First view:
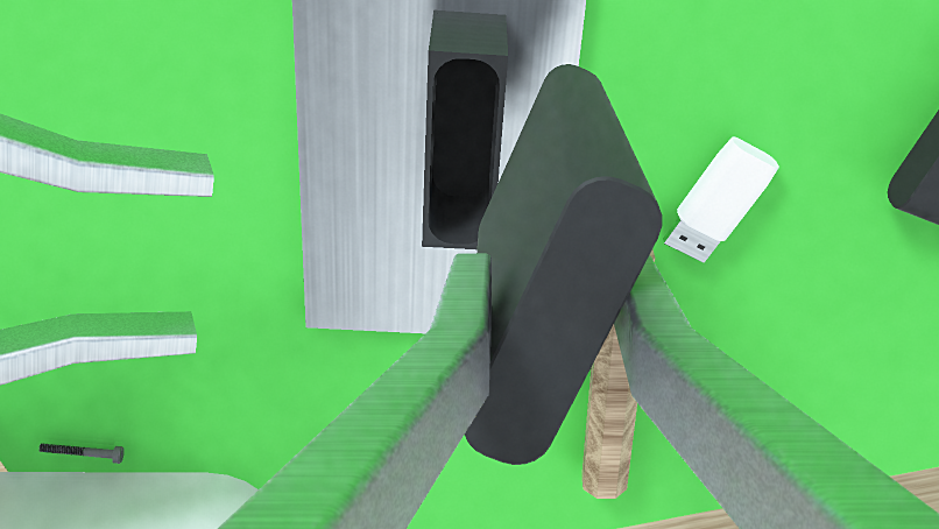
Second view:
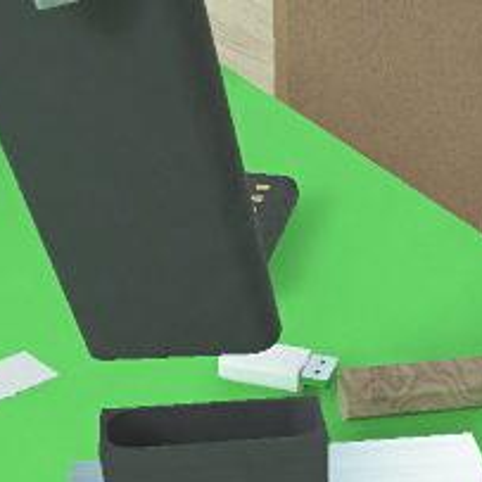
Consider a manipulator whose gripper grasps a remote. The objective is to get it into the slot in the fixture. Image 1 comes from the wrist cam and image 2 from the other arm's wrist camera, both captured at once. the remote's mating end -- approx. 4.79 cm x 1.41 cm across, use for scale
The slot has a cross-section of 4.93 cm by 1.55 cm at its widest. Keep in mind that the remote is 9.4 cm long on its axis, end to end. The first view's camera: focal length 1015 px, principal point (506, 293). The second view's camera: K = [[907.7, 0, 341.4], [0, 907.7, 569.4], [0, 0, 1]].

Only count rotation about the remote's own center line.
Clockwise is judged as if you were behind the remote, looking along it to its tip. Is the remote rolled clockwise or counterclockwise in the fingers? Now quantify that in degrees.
clockwise, 23°
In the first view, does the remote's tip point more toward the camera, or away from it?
away
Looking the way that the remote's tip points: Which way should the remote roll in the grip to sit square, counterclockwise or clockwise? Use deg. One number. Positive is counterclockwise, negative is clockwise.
23
